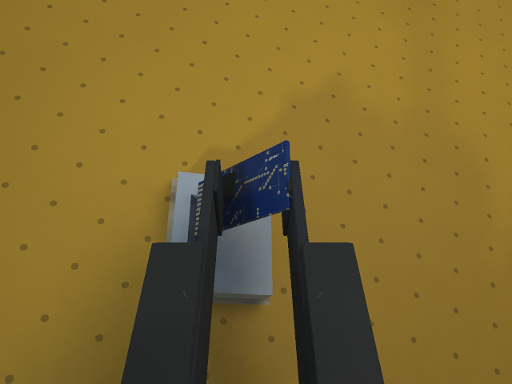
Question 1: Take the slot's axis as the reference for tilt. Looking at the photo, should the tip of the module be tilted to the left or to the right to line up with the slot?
To the right.
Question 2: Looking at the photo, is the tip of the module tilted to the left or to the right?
To the left.
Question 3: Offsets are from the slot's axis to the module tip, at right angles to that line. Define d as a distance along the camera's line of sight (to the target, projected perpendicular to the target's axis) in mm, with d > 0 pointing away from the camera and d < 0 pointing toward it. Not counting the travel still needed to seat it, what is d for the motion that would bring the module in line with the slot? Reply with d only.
-3.8
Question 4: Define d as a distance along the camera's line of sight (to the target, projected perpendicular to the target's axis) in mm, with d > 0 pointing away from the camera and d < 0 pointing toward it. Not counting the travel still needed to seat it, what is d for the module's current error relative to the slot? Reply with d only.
3.8
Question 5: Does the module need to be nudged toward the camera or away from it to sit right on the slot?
Toward it
